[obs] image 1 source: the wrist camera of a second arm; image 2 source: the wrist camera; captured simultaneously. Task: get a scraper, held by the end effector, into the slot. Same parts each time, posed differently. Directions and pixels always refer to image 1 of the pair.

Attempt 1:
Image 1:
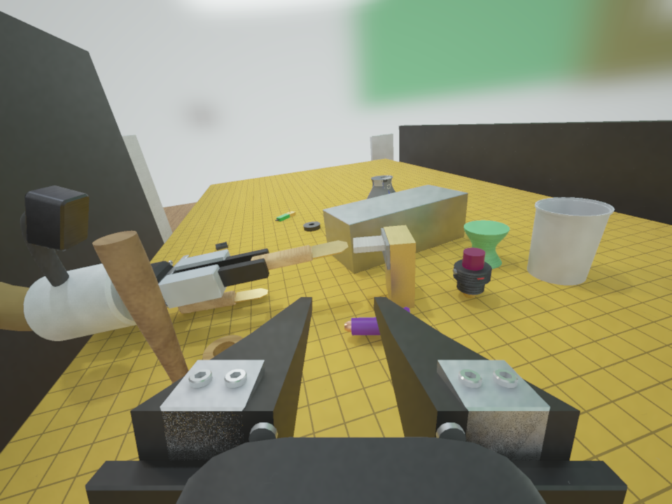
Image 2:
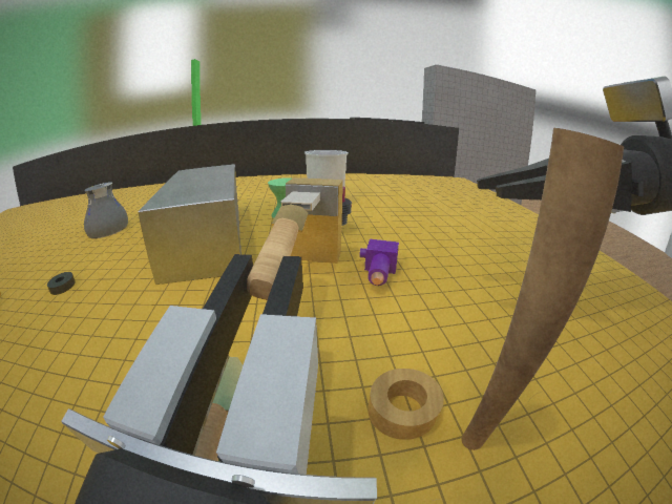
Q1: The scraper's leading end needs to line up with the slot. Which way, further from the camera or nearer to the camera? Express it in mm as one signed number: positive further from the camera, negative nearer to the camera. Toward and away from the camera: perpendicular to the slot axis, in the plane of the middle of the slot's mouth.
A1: 2

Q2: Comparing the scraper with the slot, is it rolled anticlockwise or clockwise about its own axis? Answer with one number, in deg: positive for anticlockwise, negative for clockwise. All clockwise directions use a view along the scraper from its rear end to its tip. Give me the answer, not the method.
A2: -14

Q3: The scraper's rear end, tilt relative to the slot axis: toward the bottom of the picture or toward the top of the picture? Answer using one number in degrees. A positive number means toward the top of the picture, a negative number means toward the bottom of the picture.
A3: -7
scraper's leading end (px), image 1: (347, 244)
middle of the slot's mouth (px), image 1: (353, 245)

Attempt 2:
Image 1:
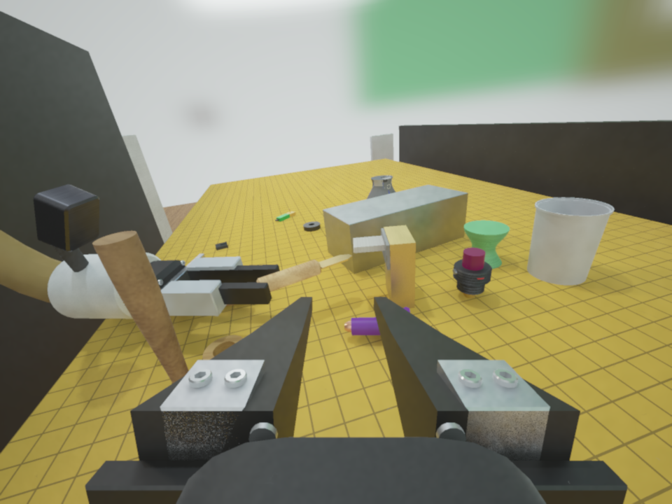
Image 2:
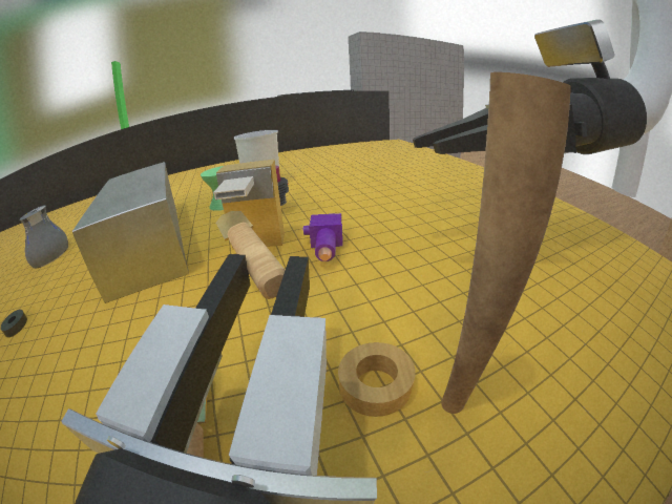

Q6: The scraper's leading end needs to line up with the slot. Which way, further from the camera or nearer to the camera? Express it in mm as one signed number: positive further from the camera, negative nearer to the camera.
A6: -9

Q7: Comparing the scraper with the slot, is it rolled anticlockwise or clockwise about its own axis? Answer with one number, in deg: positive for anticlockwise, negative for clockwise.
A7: 9

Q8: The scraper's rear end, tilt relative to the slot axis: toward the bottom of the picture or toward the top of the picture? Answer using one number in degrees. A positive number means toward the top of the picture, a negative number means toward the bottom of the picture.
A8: -13
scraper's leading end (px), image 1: (350, 255)
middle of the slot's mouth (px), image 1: (353, 245)
